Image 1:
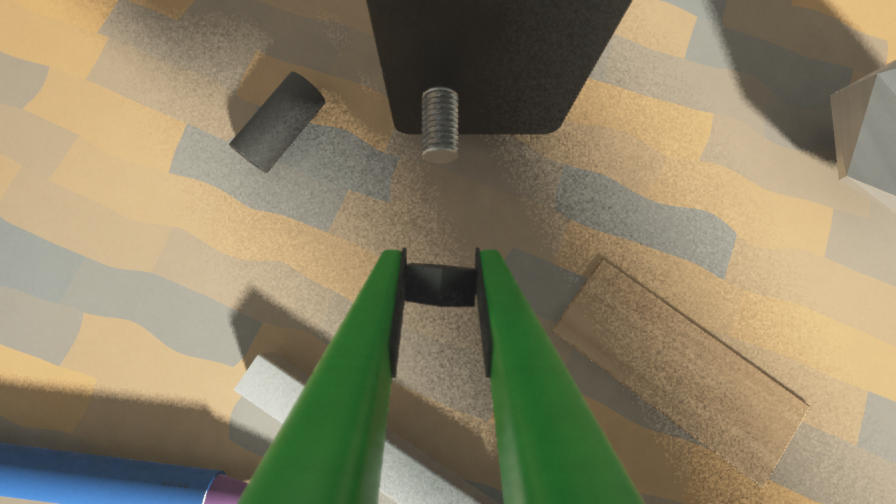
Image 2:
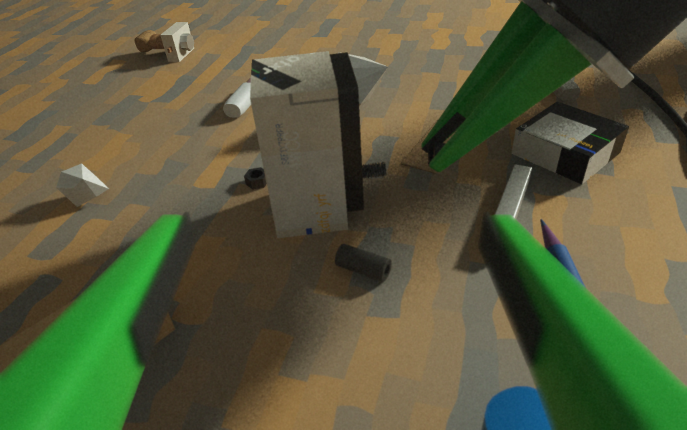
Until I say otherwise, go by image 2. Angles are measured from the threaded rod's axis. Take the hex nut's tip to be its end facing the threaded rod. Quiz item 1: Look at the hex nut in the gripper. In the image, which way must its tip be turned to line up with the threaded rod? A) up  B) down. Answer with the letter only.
B
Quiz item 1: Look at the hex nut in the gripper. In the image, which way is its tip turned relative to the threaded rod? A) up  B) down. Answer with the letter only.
A
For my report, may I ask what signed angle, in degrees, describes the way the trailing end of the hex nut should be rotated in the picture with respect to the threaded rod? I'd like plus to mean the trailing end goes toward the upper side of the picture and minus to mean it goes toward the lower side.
+12°
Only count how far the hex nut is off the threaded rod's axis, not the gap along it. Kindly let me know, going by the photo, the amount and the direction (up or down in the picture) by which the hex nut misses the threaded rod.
Up, 4.6 mm
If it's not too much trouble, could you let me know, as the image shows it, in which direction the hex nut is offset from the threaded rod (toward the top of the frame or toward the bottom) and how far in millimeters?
Toward the top of the frame, 4.6 mm
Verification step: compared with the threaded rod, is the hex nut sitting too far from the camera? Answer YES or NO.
NO
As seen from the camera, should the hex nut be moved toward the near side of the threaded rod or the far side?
far
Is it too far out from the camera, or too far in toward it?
Too far in toward the camera, 2.7 mm.
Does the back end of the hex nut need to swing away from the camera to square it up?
No
